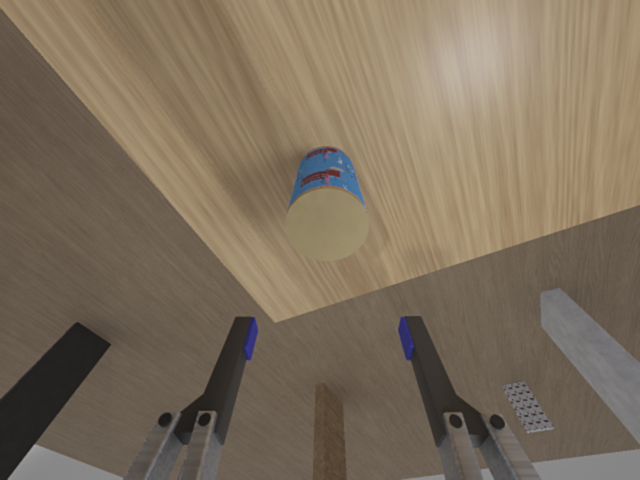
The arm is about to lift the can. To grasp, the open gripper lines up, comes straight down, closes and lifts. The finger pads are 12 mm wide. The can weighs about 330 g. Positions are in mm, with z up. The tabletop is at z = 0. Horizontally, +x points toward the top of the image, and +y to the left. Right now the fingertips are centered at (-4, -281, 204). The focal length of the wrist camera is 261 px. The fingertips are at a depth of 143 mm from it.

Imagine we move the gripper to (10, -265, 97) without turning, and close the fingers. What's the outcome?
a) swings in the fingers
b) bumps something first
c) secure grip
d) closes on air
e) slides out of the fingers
b
